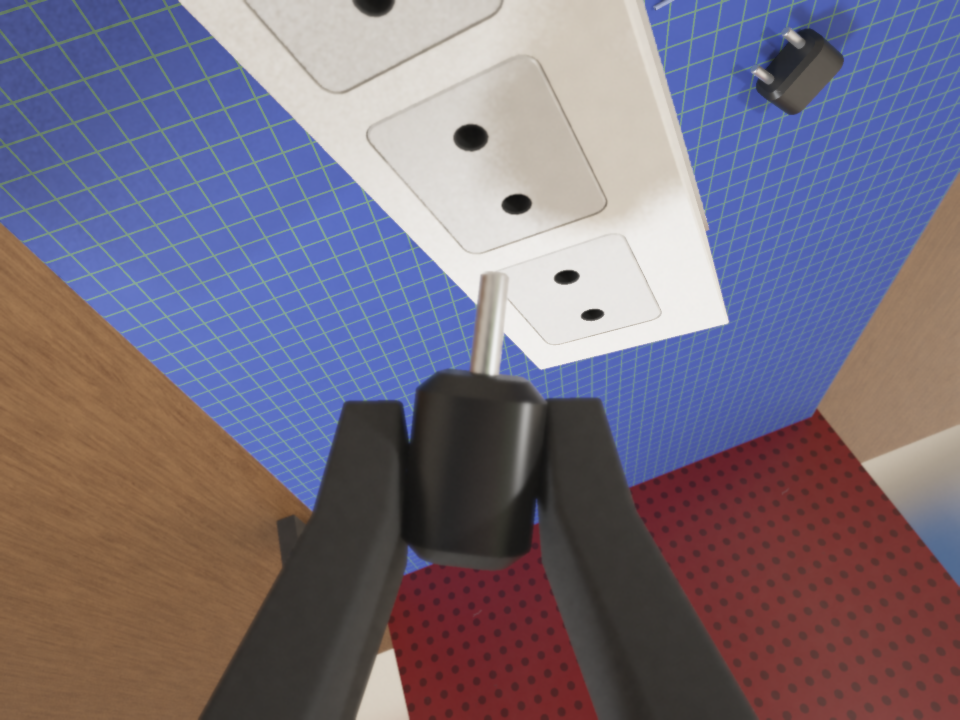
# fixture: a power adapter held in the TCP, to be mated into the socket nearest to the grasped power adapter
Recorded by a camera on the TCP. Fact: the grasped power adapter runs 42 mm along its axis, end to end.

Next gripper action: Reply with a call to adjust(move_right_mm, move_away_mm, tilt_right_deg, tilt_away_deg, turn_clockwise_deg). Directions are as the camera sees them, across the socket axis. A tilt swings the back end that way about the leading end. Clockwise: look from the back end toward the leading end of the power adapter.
adjust(0.9, 1.6, 9, -28, -28)
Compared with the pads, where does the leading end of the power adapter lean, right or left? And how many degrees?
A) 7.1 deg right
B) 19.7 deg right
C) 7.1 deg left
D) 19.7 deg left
A
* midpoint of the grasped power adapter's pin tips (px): (494,281)
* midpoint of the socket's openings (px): (495,173)
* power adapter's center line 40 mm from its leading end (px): (467,525)
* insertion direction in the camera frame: [-0.02, -0.88, 0.48]
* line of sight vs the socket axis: 45.0 deg
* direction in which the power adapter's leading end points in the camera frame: [0.11, -0.99, 0.00]
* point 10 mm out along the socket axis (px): (497,215)
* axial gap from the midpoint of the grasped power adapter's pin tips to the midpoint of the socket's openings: 25 mm
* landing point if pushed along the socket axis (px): (489,167)
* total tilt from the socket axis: 29.3 deg
